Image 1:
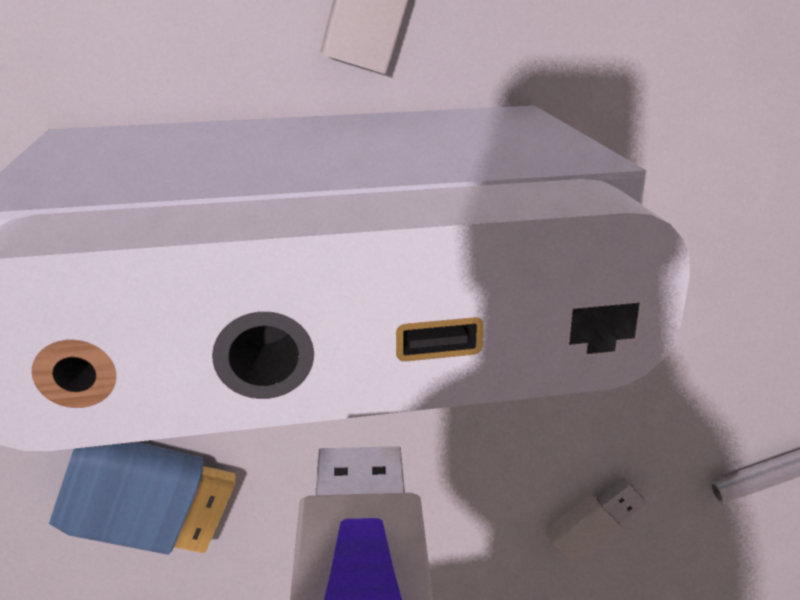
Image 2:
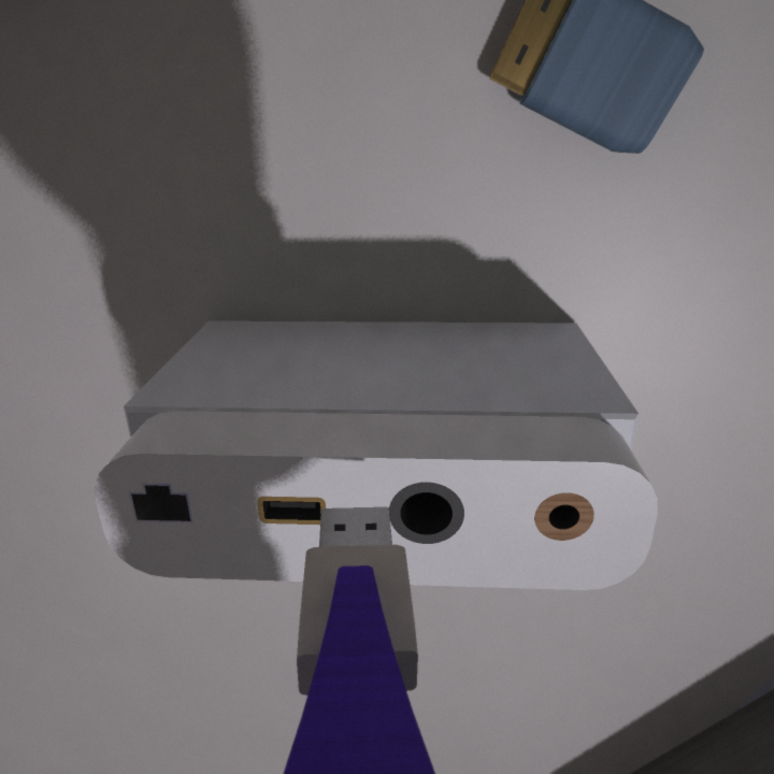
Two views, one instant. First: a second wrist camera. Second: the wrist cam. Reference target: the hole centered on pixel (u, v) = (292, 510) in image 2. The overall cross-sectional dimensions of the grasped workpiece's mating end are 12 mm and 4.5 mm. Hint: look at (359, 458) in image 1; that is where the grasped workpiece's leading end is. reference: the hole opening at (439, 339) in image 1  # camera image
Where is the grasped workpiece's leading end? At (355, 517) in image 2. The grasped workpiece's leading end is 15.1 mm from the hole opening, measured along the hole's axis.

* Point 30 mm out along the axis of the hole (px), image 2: (256, 620)
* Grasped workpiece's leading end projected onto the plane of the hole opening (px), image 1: (348, 402)
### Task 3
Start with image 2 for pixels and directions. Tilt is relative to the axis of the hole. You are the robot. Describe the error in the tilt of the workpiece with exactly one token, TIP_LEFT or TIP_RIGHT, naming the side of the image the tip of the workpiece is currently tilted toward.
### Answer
TIP_LEFT
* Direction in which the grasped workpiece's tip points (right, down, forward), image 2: [-0.06, -0.43, 0.90]
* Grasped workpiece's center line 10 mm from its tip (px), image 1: (360, 504)
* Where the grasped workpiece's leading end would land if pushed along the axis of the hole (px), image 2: (363, 470)
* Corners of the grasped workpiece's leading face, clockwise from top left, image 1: (318, 447), (400, 445), (400, 469), (319, 472)
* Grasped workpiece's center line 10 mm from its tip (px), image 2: (355, 554)
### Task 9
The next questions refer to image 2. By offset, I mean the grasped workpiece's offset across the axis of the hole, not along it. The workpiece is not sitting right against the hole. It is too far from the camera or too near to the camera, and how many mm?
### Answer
Too near to the camera, by 14 mm.
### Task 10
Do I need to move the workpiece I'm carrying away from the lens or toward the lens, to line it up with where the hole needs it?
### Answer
I need to move it away from the lens.
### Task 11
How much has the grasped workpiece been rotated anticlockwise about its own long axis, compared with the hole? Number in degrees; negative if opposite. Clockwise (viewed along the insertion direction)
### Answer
-1
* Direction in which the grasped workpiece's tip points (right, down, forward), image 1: [-0.06, -0.43, 0.90]
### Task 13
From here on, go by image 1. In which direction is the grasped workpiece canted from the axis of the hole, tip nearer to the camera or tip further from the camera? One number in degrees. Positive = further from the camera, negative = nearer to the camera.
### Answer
2
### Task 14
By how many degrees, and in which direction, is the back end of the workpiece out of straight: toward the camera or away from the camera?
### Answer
2°, toward the camera
